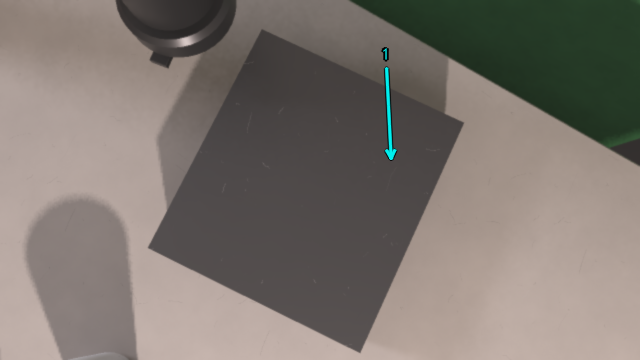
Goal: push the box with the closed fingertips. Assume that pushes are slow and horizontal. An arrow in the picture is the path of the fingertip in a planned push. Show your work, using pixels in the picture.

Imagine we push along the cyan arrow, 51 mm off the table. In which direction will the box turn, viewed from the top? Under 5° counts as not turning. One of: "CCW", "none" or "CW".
Center of mass: (309, 188)
Path: (386, 68) to (391, 158)
Looking along the push, its line passes 71 mm left of the center of mass.
Pushing on the left turns it clockwise.
Answer: CW
